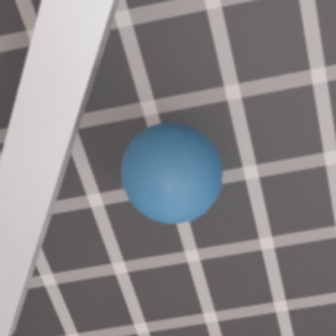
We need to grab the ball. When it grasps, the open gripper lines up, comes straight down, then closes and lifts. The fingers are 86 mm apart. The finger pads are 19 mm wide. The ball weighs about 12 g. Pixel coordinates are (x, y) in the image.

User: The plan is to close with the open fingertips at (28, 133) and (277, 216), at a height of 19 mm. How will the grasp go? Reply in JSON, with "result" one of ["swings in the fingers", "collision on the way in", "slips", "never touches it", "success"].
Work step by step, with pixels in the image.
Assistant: Way in: clear.
The fingers overlap it by 15 mm from their tips.
Width at the pads: 32 mm
Once gripped, the pads press on it about 10° from head-on.
Weight: about 12 g
Center of mass: (172, 173), 2 mm horizontally from the middle of where it's gripped
The pads can hold that.
Answer: {"result": "success"}
